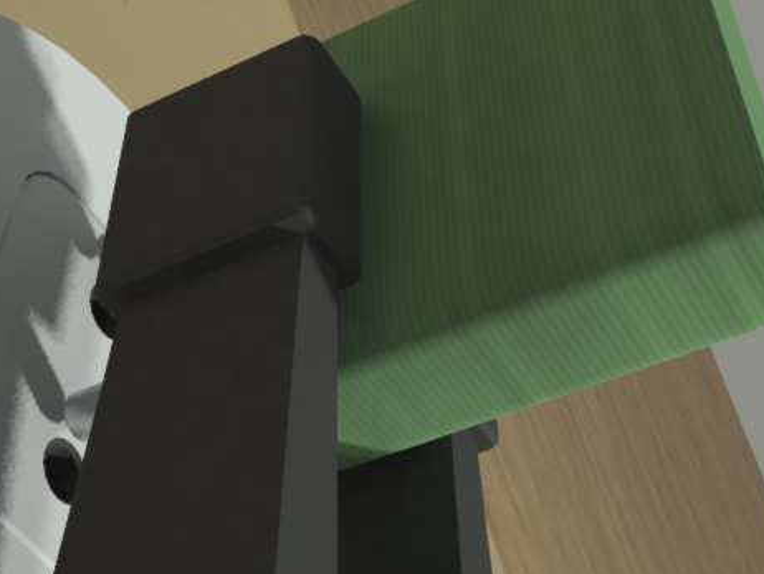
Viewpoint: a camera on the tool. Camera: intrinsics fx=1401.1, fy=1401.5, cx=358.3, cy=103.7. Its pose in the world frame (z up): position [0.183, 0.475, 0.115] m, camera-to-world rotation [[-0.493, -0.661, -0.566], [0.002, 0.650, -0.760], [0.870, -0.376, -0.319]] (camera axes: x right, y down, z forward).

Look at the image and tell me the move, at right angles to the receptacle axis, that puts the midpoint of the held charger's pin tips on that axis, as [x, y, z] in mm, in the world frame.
[-2.1, 4.0, 0.0]
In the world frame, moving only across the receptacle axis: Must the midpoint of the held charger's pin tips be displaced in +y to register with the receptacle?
Yes
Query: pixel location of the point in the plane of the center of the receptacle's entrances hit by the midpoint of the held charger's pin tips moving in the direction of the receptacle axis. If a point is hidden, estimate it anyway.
(80, 338)
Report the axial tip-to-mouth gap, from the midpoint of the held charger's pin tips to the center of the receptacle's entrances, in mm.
1.4
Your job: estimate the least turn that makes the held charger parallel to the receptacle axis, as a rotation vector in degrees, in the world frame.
[0, 0, 0]
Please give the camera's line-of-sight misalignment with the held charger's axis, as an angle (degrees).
58
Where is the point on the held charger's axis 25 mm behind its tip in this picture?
(332, 237)
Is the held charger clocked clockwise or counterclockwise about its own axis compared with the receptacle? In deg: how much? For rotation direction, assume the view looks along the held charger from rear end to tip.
5° counterclockwise
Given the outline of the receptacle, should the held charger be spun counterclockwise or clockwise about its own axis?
Clockwise
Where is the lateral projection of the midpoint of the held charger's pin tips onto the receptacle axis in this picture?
(100, 381)
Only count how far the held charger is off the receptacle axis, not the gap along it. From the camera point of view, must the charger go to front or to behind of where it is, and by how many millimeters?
To front, 1.5 mm
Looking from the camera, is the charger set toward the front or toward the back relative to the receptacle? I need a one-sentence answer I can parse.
It is set toward the back.
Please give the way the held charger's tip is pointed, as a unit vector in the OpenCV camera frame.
[-0.87, 0.38, 0.32]
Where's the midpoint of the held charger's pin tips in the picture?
(92, 333)
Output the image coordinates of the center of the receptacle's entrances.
(88, 386)
